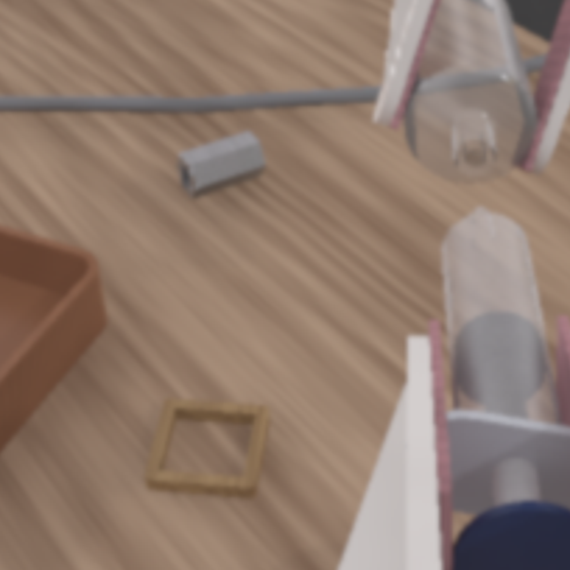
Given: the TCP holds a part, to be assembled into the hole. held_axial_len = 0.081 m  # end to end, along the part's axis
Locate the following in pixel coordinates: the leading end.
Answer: [480, 214]
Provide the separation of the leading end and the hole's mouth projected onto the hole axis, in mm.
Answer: 23 mm
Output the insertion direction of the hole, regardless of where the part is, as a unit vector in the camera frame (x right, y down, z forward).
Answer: [-0.01, -0.62, 0.78]
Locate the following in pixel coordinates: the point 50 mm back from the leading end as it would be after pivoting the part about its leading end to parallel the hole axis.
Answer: [503, 398]
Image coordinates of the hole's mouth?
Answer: [475, 157]
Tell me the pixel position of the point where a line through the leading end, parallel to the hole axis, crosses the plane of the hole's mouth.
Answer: [471, 153]
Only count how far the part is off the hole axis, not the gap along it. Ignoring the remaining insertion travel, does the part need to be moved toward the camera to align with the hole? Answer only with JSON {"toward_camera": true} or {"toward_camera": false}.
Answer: {"toward_camera": false}
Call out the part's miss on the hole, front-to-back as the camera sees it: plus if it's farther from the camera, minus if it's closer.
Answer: -1 mm
